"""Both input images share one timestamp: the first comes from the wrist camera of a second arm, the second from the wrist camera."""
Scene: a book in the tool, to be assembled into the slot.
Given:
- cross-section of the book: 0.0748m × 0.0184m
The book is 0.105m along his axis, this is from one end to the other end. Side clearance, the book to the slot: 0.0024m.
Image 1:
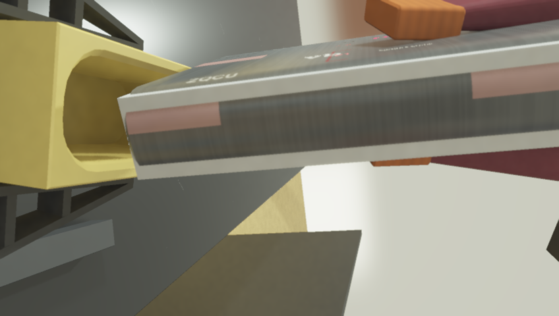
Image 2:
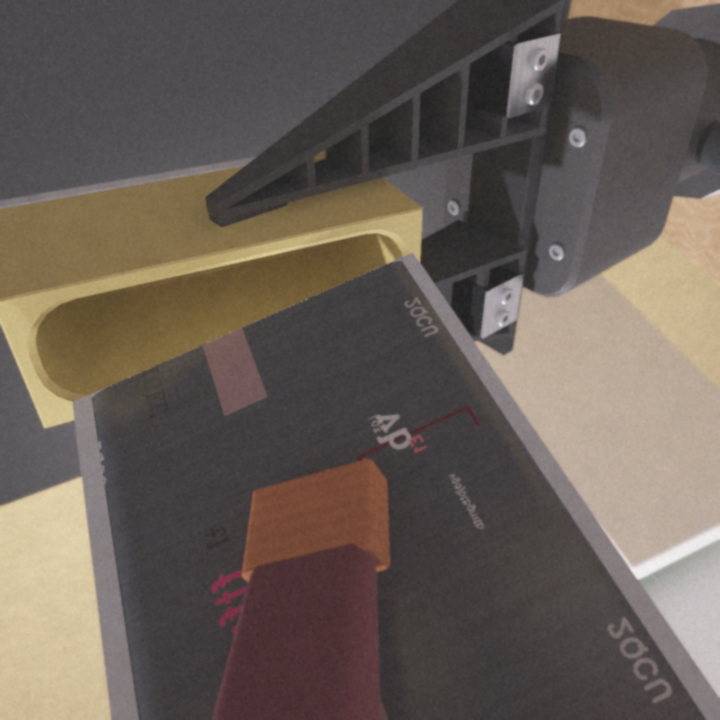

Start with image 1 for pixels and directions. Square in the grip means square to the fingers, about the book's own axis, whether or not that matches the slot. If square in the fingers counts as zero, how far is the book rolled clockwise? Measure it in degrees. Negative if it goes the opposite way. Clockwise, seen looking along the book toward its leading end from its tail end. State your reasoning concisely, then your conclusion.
Across its leading end, its midline runs from (189, 72) to (201, 132)
Square in the fingers, that would run from (187, 73) to (202, 130)
So it's rolled about 9° clockwise
Answer: +9
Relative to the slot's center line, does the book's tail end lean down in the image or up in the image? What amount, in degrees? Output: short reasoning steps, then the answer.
Leading end at (195, 102)
50 mm back along its center line: (385, 80)
If it were straight, that would be at (385, 118)
The difference has a component of 39.0 px up in the image
At about 4.17 px/mm, that's 39.0 / 4.17 = 9.4 mm
Its tail end leans asin(9.4 / 50) = 11° that way, so its leading end points down in the image
Answer: Up, 11°
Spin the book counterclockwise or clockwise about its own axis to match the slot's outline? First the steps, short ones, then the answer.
Across its leading end, its midline runs from (189, 72) to (201, 132)
Matched to the slot, that would run from (192, 72) to (198, 133)
So it's rolled about 16° counterclockwise
Answer: Clockwise
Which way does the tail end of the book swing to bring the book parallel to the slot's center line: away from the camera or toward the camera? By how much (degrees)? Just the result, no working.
Toward, 3°
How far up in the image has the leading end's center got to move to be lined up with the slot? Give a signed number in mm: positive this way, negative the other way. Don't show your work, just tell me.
-4.8
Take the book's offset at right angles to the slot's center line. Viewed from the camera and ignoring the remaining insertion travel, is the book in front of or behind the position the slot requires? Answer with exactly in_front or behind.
in_front
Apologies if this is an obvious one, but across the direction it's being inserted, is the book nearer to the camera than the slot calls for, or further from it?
nearer
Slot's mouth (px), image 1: (172, 118)
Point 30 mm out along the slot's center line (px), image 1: (275, 128)
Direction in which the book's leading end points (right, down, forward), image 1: [-0.97, 0.08, 0.22]
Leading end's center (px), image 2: (261, 349)
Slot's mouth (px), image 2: (240, 314)
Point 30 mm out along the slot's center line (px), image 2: (287, 397)
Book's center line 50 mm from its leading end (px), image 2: (344, 561)
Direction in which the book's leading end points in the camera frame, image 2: [-0.36, -0.70, 0.62]
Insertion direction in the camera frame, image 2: [-0.42, -0.54, 0.73]
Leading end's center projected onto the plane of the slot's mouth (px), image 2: (250, 331)
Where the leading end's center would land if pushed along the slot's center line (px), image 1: (170, 100)
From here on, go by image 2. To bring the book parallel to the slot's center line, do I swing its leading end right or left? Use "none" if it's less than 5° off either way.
Left
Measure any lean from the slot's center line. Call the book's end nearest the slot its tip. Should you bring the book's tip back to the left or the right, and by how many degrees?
The left, 6°
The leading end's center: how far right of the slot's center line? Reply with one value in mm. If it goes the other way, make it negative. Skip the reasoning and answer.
+0.2
